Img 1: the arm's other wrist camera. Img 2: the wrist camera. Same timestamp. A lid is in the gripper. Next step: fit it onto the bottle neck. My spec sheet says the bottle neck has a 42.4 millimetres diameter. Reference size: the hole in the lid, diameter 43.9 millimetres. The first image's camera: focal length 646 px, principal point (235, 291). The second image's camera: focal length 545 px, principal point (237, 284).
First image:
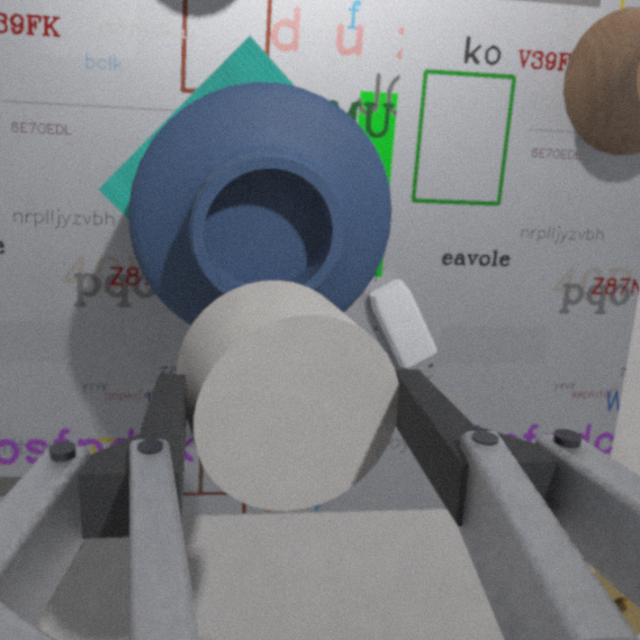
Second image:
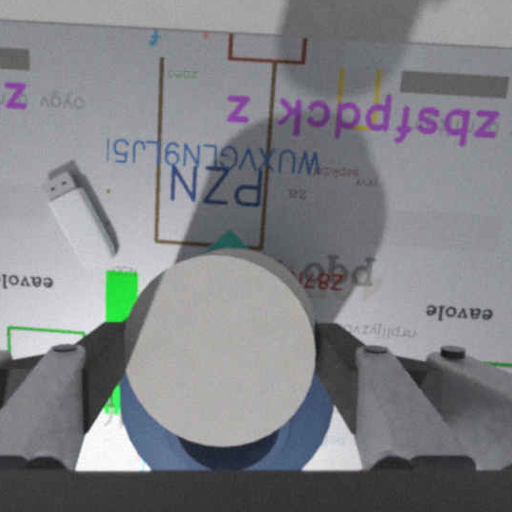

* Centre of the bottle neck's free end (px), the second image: (228, 421)
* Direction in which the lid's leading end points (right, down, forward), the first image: [-0.22, -0.28, 0.94]
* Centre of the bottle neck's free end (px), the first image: (268, 233)
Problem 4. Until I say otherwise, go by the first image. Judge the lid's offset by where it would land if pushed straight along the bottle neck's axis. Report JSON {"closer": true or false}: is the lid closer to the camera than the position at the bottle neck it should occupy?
{"closer": false}
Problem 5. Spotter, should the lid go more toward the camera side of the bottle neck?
Yes
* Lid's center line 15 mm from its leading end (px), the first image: (283, 391)
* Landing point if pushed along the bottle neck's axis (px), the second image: (232, 320)
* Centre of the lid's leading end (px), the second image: (233, 329)
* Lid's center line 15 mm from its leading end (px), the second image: (225, 340)
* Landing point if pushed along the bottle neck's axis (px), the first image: (262, 351)
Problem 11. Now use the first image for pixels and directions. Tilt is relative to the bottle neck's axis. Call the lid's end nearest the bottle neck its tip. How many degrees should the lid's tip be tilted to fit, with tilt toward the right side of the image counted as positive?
9°
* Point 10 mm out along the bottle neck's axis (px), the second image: (228, 434)
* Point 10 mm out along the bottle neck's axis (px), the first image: (272, 241)
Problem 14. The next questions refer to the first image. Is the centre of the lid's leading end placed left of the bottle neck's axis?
Yes
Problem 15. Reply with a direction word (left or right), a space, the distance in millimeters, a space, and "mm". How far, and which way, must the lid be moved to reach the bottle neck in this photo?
right 12.0 mm
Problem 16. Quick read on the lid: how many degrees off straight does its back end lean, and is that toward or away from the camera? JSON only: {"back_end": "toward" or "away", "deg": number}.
{"back_end": "away", "deg": 4}
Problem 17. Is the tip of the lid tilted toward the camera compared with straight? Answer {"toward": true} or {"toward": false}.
{"toward": true}
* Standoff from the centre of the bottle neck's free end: 12.1 mm
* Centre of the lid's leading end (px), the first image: (266, 367)
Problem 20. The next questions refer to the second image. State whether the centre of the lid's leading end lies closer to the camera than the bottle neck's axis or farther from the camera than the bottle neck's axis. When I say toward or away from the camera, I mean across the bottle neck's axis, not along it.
Closer
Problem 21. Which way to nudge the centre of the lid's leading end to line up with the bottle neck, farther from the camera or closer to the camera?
Farther
